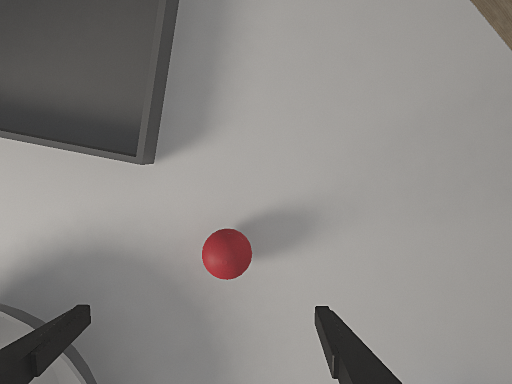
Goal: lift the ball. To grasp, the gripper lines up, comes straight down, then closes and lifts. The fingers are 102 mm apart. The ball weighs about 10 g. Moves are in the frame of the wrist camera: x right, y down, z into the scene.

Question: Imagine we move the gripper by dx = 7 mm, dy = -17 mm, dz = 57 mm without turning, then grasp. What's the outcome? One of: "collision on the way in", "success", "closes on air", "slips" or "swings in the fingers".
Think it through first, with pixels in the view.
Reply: Open fingertips: [147, 253] and [308, 253]
Their height above the table: 18 mm
Way in: clear.
The fingers overlap it by 14 mm from their tips.
Width at the pads: 30 mm
Once gripped, the pads press on it about 10° from head-on.
Weight: about 10 g
Center of mass: [227, 253], 1 mm horizontally from the middle of where it's gripped
The pads can hold that.
Answer: success

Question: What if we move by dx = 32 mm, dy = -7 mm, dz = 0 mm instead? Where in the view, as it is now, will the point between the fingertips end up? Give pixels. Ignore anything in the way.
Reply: [272, 298]

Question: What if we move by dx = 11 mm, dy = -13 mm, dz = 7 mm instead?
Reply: [228, 282]

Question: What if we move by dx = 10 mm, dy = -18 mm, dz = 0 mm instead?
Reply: [224, 276]

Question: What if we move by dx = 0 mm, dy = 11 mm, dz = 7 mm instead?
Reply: [205, 331]

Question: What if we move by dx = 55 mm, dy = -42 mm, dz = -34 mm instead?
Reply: [344, 232]

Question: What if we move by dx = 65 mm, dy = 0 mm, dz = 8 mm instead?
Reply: [340, 308]

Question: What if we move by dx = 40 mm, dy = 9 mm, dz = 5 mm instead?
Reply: [289, 330]
